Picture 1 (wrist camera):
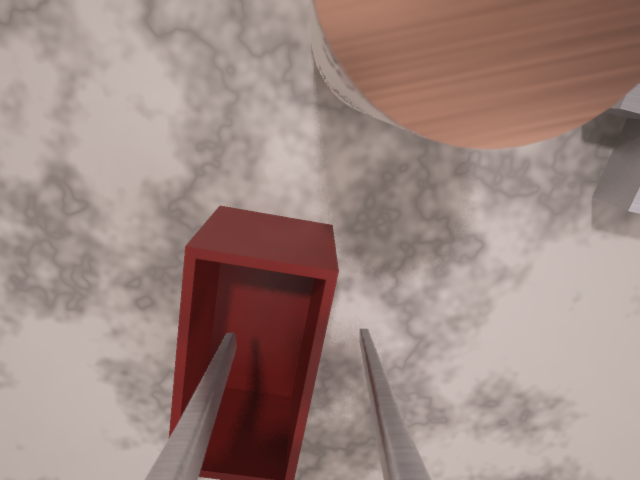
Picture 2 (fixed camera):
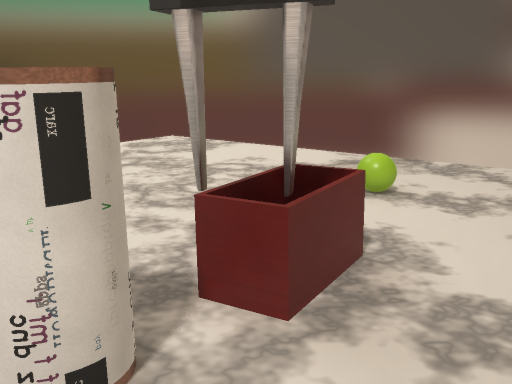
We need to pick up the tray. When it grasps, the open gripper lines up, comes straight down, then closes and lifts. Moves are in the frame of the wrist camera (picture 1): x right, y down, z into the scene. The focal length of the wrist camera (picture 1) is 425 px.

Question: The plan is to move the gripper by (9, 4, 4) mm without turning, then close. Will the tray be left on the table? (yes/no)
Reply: no

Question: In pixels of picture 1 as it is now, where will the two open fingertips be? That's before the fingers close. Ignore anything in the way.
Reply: (260, 346) and (381, 342)

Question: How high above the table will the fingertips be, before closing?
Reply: 51 mm
